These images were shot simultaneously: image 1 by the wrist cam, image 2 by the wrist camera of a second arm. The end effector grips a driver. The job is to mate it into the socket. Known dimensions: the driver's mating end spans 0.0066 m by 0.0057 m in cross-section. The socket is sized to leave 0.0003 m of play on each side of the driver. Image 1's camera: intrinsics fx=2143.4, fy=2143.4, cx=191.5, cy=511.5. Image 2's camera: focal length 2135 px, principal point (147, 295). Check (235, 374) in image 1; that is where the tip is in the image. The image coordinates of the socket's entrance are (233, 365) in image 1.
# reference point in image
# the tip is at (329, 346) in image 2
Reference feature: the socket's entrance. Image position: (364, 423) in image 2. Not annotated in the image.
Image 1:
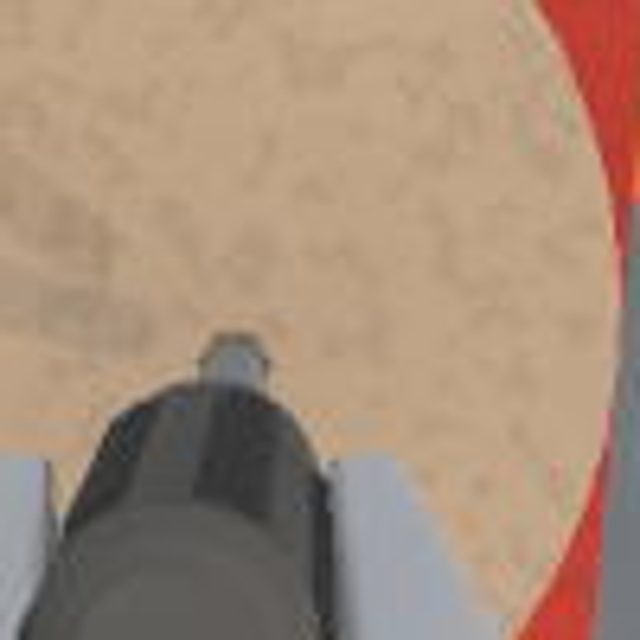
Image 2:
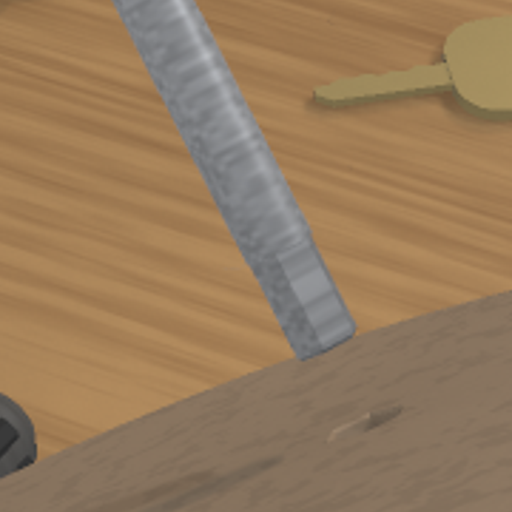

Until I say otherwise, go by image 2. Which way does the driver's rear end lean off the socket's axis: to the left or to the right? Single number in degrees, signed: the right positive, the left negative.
-4
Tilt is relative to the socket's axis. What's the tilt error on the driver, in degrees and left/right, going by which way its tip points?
4° right
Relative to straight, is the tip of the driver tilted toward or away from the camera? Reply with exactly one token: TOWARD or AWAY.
TOWARD
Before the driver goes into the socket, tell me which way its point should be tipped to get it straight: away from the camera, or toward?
Away
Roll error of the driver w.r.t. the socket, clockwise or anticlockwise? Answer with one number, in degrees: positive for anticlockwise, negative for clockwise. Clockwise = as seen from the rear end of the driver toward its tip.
2
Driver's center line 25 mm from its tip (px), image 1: (223, 425)
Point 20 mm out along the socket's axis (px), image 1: (237, 416)
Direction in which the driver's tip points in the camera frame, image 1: [0.06, -0.24, 0.97]
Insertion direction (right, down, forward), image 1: [0.00, -0.29, 0.96]
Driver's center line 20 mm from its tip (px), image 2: (229, 151)
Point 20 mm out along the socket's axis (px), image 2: (281, 221)
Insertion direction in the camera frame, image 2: [0.39, 0.92, 0.10]
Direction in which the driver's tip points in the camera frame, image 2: [0.46, 0.89, 0.06]
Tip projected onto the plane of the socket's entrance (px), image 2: (360, 422)
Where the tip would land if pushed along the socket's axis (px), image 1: (234, 356)
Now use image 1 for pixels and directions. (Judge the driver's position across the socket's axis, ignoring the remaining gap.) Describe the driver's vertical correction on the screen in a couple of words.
Move it down
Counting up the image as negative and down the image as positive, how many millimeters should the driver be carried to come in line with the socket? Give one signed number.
+1.0 mm
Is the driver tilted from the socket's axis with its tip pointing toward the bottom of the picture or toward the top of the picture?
Down
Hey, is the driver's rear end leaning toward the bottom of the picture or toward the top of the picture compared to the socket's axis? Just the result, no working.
Up
